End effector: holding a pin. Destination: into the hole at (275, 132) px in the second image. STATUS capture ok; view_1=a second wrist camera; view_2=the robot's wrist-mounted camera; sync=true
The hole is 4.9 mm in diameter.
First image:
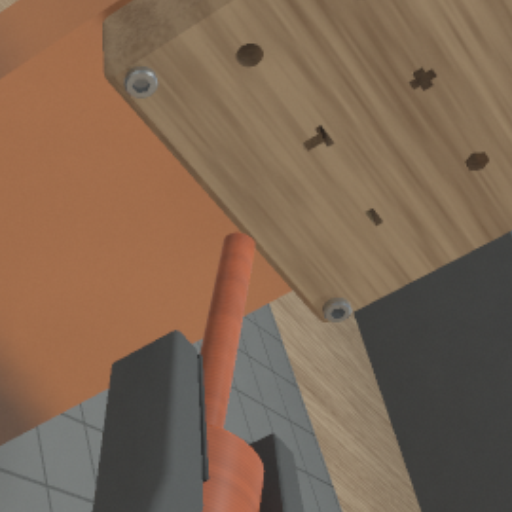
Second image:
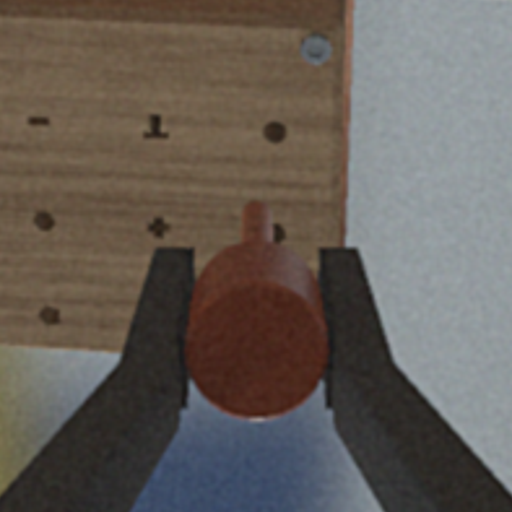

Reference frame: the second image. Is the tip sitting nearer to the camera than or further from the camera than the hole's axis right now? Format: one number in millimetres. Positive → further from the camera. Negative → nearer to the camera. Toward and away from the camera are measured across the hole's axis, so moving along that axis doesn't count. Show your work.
The second image: tip at (256, 214), hole at (275, 132)
The first image: tip at (239, 241), hole at (249, 55)
Let g be the gap along the axis, d the offset away from the second image's camera, and s the offset to the right in the second image
s ≈ -0.9 mm
In the second image it looks 12.7 mm out along the axis: 0.46 g + 0.89 d = 12.7
In the first image it looks 25.4 mm out along the axis: 0.53 g - 0.17 d - 0.83 s = 25.4
Solving: g = 43.8 mm, d = -8.4 mm
So: -8.4

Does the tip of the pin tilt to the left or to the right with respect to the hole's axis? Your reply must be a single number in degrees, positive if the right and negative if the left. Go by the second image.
-3

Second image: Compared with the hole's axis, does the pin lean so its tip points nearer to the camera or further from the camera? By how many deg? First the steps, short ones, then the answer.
If it were straight, the pin would be seen about 32° from end-on
It's seen about 17° from end-on
Its back end leans 32 - 17 = 15° nearer to the camera, so its tip points further from the camera
So: Further, 15 degrees

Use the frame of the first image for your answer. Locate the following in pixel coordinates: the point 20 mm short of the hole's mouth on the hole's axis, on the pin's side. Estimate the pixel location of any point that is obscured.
(266, 119)

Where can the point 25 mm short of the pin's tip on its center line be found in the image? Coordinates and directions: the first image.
(212, 381)

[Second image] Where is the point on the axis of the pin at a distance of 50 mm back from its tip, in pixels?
(256, 348)

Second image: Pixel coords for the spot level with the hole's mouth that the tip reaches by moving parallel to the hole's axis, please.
(277, 92)

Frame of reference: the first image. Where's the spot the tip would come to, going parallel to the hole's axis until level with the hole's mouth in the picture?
(208, 79)
